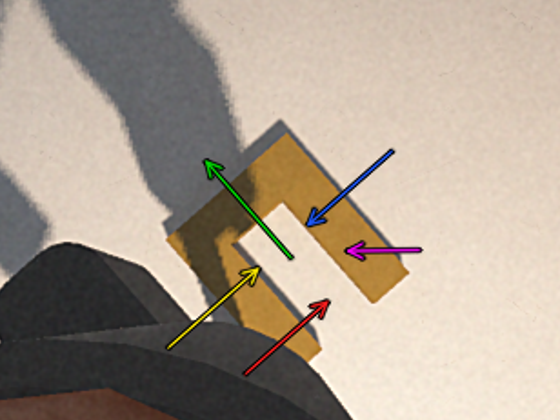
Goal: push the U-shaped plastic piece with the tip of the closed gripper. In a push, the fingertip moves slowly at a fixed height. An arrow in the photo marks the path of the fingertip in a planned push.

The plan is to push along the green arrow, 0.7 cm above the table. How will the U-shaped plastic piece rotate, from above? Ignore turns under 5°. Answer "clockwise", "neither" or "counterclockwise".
neither
